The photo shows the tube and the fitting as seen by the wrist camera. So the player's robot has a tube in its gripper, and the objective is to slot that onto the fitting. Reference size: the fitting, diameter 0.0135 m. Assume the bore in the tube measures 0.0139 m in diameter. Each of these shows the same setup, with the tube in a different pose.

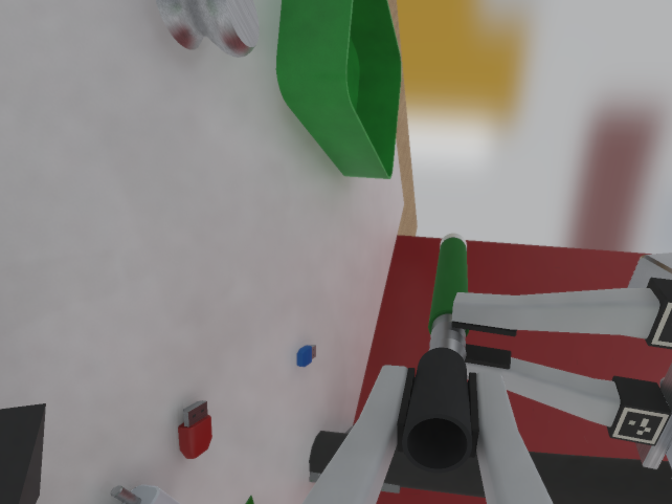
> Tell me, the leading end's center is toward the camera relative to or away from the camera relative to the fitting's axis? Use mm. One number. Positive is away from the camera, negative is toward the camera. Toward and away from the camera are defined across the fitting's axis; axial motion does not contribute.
-1.0
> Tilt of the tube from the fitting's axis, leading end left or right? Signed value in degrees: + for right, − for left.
0
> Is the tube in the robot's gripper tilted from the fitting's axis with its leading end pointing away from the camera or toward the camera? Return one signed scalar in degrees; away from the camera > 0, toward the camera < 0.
12
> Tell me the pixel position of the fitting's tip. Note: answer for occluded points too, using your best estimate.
(446,363)

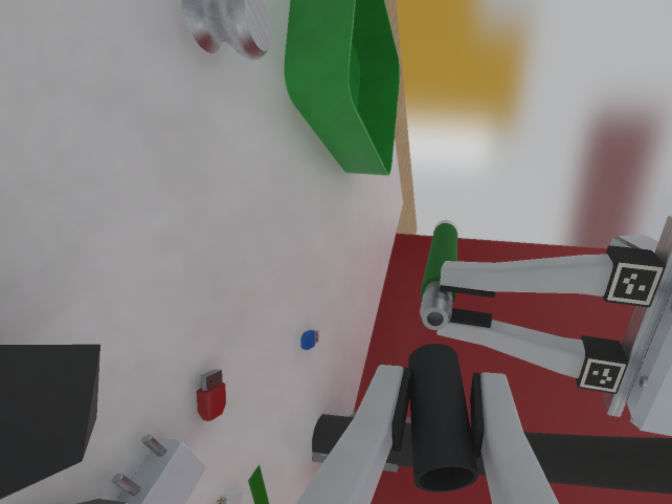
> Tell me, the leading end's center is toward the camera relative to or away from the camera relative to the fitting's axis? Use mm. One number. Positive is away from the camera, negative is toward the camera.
-2.7
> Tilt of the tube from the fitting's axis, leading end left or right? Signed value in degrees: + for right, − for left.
-10
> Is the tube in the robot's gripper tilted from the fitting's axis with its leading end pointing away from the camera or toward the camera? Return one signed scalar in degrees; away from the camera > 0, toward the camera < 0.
-14
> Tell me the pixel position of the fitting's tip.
(435,319)
